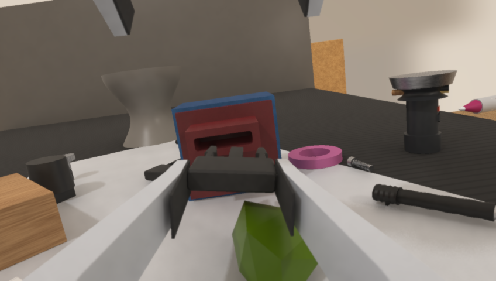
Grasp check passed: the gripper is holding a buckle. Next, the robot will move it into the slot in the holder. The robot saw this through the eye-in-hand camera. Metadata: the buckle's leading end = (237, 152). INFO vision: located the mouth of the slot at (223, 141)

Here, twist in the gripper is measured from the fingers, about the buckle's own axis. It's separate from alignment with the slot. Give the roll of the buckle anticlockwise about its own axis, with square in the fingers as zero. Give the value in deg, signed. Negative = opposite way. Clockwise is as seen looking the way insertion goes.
-1.2
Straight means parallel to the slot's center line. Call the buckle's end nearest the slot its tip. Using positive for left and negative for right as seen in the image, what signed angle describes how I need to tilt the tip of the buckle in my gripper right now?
3.8°
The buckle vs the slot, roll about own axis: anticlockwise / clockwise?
Clockwise
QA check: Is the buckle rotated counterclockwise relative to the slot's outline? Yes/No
No
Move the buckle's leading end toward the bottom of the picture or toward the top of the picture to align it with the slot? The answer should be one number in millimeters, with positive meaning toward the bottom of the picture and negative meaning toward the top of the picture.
-3.8
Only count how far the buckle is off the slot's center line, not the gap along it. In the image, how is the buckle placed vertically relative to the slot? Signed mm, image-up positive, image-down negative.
-3.8 mm
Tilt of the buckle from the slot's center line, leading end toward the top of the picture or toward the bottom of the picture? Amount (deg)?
0.6° up
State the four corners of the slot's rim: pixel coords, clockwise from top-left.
(193, 138), (251, 130), (253, 143), (195, 151)
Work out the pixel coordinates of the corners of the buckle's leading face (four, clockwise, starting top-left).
(210, 145), (264, 147), (263, 158), (210, 156)
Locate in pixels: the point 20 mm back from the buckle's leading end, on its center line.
(235, 162)
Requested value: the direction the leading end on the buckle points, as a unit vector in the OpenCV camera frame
[0.02, -0.22, 0.98]
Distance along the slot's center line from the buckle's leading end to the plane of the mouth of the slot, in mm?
Unclear from nearly end-on: about 7 to 26 mm. A side view would help.
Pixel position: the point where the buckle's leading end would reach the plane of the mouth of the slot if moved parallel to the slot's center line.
(236, 147)
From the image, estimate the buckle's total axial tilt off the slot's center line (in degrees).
3.9
